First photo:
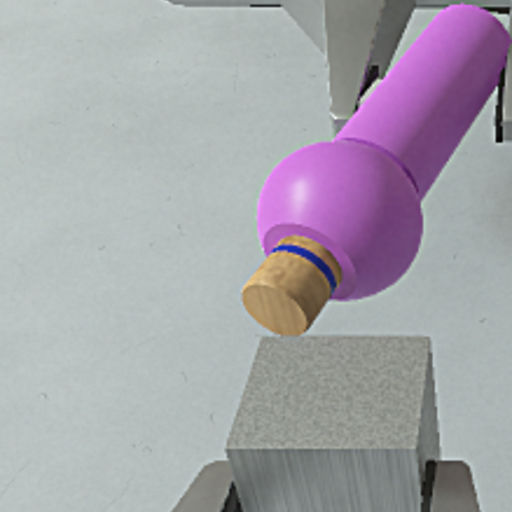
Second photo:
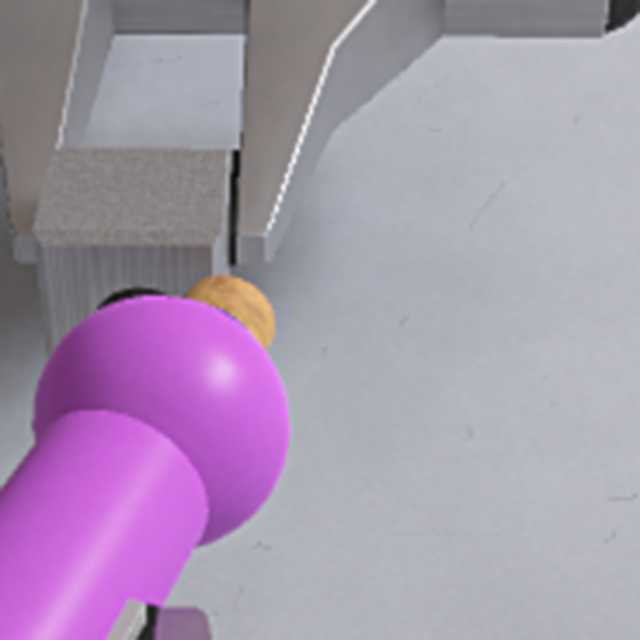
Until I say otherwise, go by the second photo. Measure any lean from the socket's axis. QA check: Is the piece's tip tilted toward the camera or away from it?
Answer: The tip is tilted 2° away from the camera.
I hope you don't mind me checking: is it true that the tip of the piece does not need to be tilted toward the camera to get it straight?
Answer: No
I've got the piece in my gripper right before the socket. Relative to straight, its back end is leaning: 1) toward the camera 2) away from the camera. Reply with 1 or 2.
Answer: 1
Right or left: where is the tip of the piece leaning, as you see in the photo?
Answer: right
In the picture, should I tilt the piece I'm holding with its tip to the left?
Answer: Yes
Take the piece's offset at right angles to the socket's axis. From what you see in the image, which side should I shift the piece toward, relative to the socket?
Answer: The left
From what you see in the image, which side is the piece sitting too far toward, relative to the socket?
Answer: The right
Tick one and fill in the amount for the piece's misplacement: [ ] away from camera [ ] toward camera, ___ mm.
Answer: Toward camera, 8 mm
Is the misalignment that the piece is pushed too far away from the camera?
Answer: No
